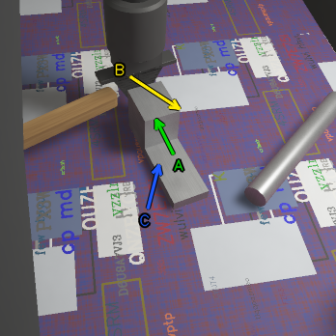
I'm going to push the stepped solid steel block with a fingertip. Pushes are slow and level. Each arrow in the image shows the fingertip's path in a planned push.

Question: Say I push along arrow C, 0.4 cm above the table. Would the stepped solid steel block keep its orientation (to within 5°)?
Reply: No
